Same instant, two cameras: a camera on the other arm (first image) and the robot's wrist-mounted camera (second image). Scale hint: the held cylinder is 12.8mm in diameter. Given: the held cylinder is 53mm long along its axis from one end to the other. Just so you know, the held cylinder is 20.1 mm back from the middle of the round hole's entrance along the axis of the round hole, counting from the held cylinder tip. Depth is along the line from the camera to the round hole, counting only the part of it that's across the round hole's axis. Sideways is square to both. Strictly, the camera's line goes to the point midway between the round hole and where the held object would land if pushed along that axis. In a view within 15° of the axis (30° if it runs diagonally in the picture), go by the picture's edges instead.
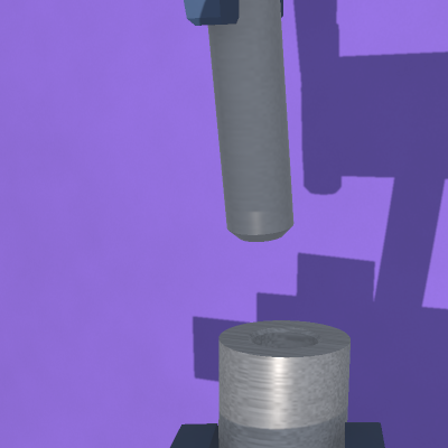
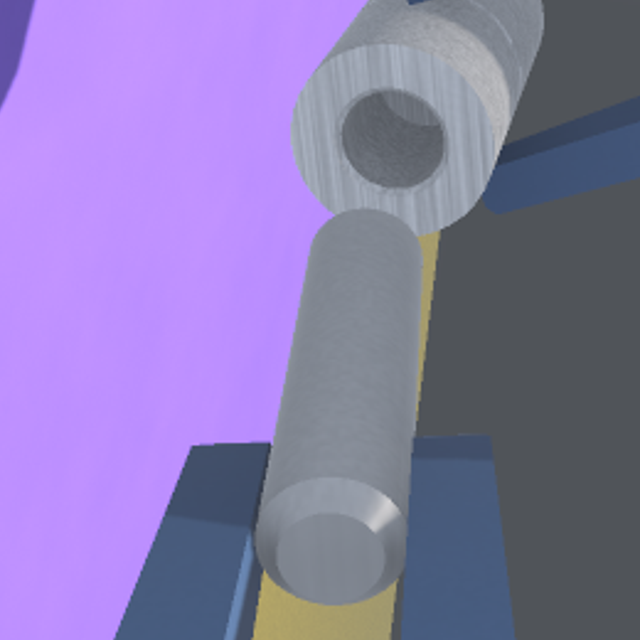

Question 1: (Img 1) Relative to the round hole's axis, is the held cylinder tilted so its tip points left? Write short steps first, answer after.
Tip at (261, 235)
30 mm back along its center line: (248, 74)
If it were straight, that would be at (263, 74)
The difference has a component of 14.3 px left
At about 5.53 px/mm, that's 14.3 / 5.53 = 2.6 mm
Its tail end leans asin(2.6 / 30) = 5° that way, so its tip points right
So: no
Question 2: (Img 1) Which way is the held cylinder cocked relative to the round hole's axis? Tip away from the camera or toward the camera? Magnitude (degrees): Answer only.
8 deg away
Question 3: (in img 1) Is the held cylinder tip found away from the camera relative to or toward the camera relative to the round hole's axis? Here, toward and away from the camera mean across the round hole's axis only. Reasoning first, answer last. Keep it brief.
Img 1: tip at (261, 235), round hole at (285, 337)
Img 2: tip at (366, 251), round hole at (391, 143)
Let g be the gap along the axis, d the offset away from img 1's camera, and s the offset to the right in img 1
s ≈ -5.0 mm
In img 1 it looks 19.5 mm out along the axis: 0.96 g + 0.28 d + 0.01 s = 19.5
In img 2 it looks 3.5 mm across the axis (right is positive): -0.61 d - 0.79 s = 3.5
Solving: g = 20.1 mm, d = 0.7 mm
So: away
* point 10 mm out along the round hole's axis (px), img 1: (286, 287)
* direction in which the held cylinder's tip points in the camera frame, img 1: [0.04, 0.94, 0.33]
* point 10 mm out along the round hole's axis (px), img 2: (373, 175)
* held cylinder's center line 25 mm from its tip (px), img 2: (352, 370)
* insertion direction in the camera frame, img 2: [0.17, -0.34, 0.92]
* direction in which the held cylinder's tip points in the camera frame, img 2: [0.00, -0.36, 0.93]
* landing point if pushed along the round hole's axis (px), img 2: (403, 179)
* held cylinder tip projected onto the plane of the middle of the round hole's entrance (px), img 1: (259, 335)
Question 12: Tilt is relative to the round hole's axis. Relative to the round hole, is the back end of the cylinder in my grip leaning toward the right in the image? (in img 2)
Yes
